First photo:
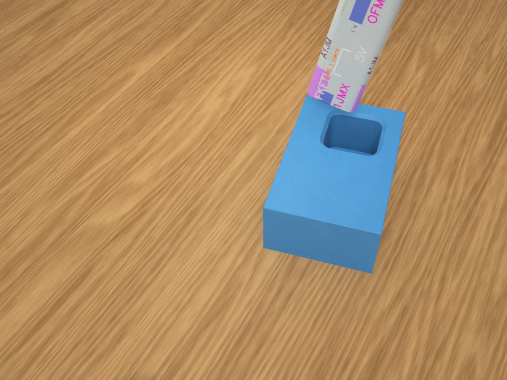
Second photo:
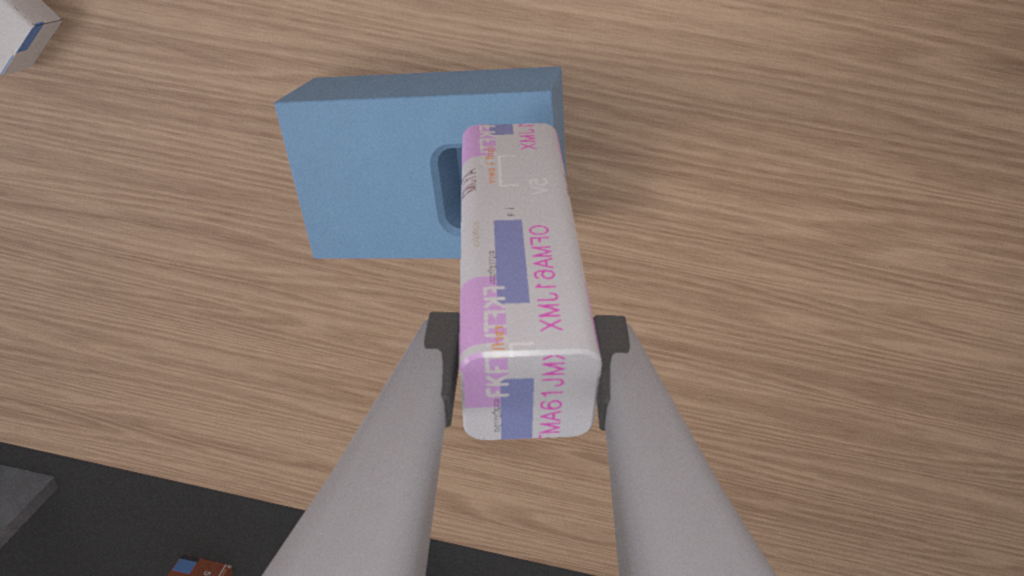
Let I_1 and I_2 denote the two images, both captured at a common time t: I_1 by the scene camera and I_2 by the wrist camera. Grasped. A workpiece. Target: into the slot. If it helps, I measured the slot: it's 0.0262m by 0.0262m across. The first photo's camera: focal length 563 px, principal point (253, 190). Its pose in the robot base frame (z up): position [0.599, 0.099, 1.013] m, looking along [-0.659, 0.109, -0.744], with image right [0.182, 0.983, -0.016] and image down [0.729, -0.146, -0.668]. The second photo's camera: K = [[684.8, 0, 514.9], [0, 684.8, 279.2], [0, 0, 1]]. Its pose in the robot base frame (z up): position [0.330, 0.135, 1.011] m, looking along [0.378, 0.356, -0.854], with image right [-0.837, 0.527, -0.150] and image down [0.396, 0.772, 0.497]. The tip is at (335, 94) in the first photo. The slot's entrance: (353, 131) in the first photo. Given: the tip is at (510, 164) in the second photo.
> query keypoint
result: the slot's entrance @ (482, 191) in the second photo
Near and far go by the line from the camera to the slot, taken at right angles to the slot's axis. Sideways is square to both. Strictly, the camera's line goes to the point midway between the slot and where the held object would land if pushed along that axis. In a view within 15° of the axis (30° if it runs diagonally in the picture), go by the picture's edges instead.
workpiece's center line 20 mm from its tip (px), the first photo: (349, 58)
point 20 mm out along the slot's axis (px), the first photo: (358, 99)
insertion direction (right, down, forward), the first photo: [0.02, 0.67, 0.74]
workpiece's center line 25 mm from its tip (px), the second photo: (514, 219)
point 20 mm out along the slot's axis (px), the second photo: (468, 220)
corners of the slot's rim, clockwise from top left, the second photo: (433, 150), (522, 148), (528, 231), (445, 231)
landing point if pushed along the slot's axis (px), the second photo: (516, 150)
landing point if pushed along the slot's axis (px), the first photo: (333, 112)
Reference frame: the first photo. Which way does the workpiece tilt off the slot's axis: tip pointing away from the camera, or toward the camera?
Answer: toward
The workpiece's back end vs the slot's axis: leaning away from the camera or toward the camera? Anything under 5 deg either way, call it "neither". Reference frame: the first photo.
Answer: away
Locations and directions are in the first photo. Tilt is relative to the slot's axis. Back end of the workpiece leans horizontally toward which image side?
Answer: Right
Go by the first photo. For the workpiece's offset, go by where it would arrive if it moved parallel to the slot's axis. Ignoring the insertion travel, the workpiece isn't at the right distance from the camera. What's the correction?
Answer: Bring it closer to the camera.
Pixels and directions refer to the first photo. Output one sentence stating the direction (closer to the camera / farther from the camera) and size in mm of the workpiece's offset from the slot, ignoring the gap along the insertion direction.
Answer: The workpiece is 12.6 mm farther from the camera.
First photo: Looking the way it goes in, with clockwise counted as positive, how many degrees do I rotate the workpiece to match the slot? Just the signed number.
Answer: -5
